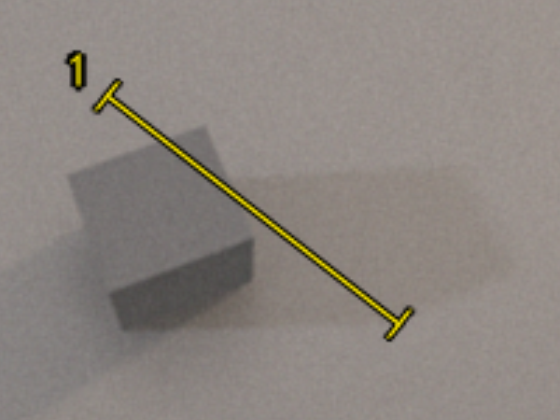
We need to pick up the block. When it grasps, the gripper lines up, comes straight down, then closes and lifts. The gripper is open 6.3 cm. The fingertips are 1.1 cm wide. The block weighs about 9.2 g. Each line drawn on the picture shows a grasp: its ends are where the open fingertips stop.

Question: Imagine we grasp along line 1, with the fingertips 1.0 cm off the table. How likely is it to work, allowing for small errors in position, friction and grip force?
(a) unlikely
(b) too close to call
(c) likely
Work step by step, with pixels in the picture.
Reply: Open fingertips: (107, 96) and (399, 324)
Way in: clear.
The fingers overlap it by 1.2 cm from their tips.
They meet a corner or a slope.
That's too steep for friction to hold.
Answer: a
